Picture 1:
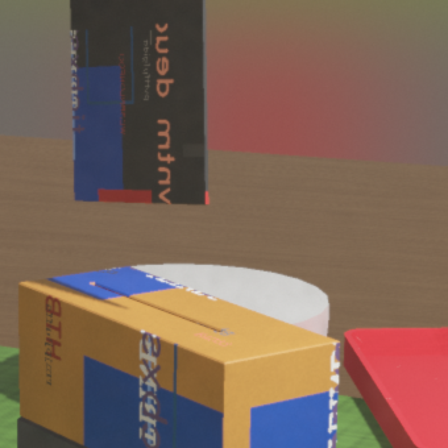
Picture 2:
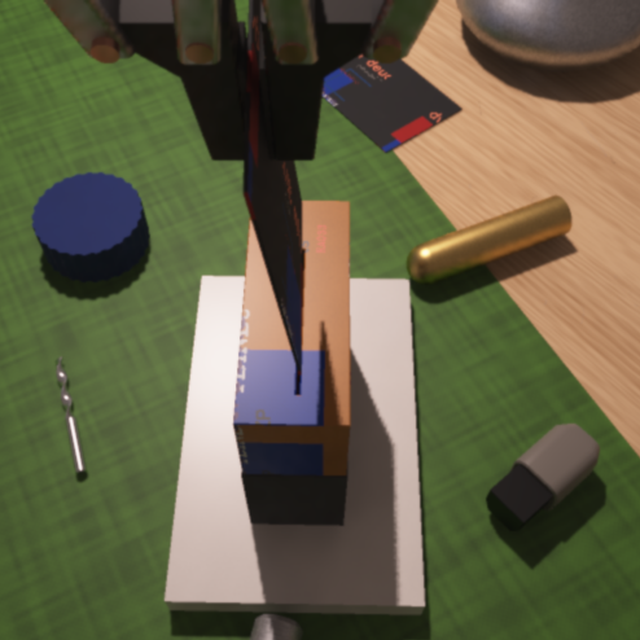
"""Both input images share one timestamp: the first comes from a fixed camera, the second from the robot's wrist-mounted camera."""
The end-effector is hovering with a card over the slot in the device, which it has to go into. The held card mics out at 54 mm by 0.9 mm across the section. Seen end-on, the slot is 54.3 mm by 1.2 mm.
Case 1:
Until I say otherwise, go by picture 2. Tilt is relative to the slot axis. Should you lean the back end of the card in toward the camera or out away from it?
away
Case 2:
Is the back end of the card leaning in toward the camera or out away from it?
toward
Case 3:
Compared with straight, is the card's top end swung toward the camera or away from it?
The top end is swung toward the camera.
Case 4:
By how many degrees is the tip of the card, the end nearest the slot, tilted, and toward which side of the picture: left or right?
5° to the right
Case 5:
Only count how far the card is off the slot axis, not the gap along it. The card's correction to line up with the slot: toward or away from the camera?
Away
